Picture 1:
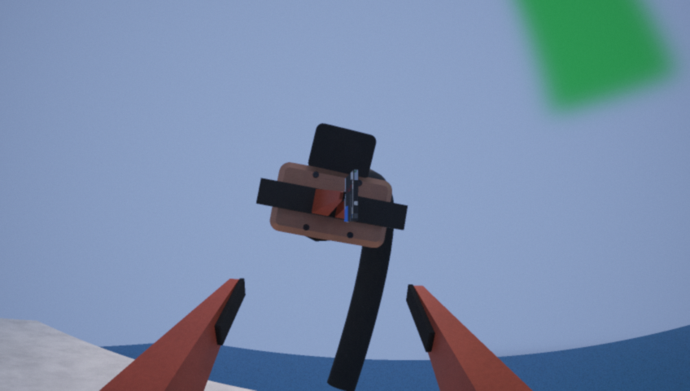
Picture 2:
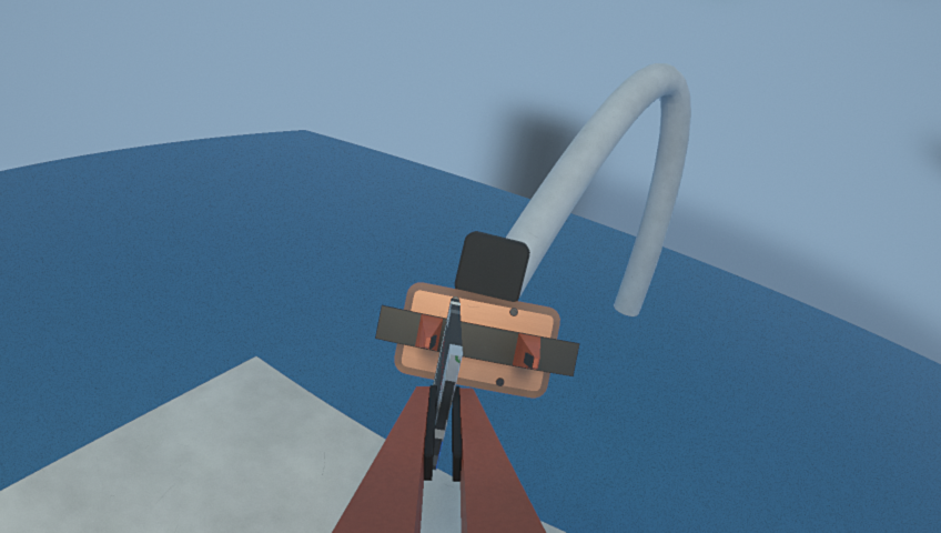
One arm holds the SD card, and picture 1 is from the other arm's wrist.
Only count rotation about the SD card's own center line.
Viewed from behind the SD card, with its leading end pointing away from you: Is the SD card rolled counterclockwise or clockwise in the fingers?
clockwise
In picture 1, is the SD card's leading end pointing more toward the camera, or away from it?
toward
